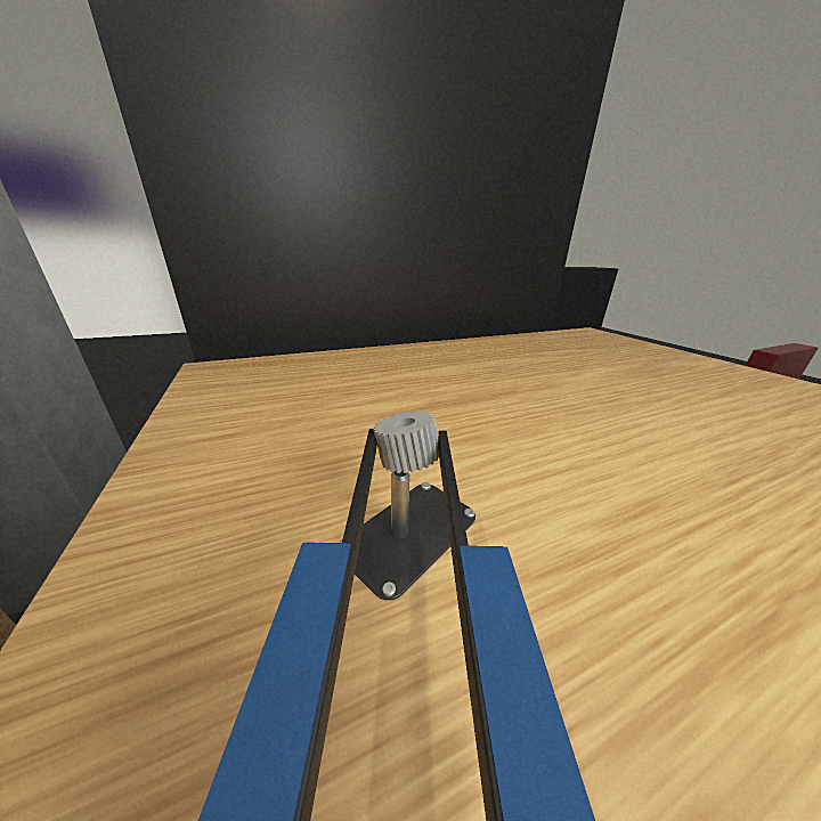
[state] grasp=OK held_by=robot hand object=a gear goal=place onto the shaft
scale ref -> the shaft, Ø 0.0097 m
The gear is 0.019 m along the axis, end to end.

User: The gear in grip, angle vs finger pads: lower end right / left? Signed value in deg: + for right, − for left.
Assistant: 12
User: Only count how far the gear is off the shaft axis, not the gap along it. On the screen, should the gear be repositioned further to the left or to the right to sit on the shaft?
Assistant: It should be repositioned further to the left.
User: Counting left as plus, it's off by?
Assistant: -5.2 mm
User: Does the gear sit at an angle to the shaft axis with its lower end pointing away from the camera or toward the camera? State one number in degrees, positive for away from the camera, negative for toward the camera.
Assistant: -8
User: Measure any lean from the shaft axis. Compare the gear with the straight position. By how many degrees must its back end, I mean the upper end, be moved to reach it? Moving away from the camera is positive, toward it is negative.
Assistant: -8°
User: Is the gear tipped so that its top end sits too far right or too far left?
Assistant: left
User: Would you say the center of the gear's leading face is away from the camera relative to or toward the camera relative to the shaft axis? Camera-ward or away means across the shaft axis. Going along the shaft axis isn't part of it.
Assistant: Toward
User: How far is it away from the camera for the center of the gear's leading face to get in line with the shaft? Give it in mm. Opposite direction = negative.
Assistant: 2.7
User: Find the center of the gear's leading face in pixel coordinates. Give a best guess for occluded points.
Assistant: (411, 457)
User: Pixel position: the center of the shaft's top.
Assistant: (400, 472)
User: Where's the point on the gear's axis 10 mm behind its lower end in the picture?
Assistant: (407, 438)
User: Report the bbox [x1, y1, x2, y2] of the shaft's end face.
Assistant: [394, 468, 406, 476]
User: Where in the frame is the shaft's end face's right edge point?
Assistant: (406, 472)
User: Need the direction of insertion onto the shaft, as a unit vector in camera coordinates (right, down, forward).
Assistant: [-0.02, 0.89, 0.45]
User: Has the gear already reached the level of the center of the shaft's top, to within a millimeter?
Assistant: No
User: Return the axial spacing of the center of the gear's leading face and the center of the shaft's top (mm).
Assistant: 11.8
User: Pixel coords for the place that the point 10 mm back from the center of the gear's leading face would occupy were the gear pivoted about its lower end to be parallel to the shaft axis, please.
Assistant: (411, 439)
